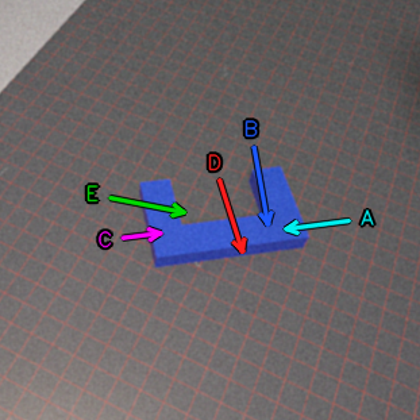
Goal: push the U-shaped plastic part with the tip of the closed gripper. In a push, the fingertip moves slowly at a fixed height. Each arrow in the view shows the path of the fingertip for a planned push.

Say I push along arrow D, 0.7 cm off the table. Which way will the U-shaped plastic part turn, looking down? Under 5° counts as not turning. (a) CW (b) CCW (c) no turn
a
